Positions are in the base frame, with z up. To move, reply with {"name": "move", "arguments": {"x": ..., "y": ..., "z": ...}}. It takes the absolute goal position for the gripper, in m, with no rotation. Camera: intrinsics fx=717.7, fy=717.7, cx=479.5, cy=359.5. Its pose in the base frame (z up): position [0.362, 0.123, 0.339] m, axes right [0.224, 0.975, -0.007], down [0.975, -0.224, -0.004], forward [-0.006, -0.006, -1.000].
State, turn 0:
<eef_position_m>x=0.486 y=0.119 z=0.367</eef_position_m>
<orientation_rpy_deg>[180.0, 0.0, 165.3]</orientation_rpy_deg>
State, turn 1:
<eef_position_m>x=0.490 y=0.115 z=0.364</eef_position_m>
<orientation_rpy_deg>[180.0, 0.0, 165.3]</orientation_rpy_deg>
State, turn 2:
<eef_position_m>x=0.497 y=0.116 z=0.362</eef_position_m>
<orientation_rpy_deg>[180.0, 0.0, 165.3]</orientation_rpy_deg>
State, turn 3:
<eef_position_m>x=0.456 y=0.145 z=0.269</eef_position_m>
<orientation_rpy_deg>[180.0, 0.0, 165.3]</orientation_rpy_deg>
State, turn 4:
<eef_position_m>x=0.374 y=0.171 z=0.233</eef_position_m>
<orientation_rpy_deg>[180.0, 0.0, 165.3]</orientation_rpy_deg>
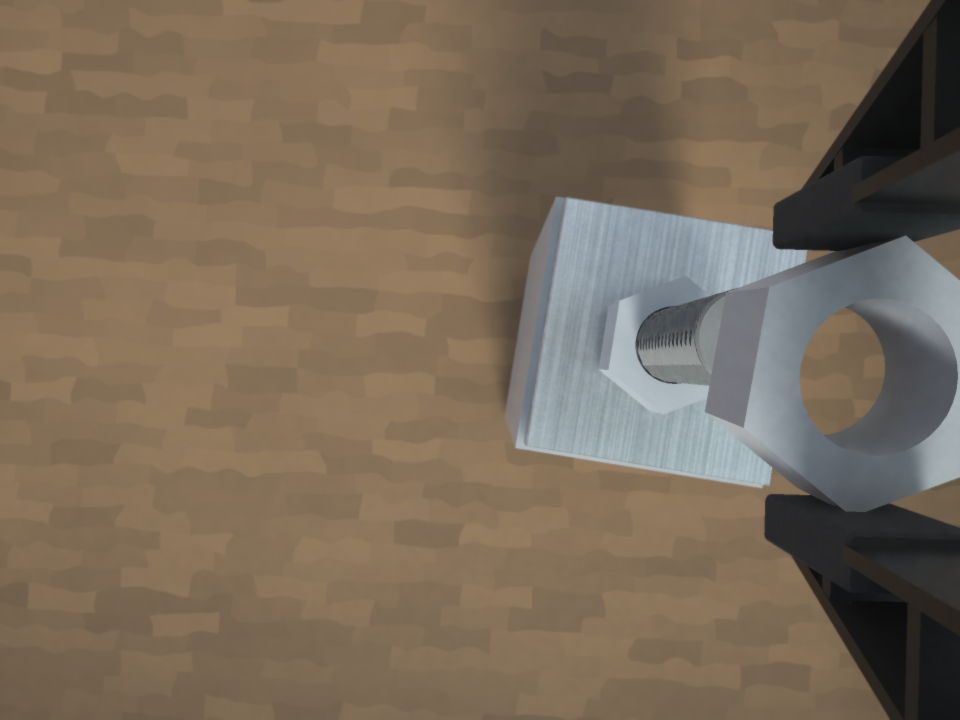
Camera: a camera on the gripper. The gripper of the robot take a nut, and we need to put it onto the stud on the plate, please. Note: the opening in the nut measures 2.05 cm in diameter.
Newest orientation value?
[180.0, 0.0, 165.3]
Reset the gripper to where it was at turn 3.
{"name": "move", "arguments": {"x": 0.456, "y": 0.145, "z": 0.269}}
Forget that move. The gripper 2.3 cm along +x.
{"name": "move", "arguments": {"x": 0.397, "y": 0.171, "z": 0.233}}
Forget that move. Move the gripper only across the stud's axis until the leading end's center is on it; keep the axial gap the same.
{"name": "move", "arguments": {"x": 0.368, "y": 0.171, "z": 0.233}}
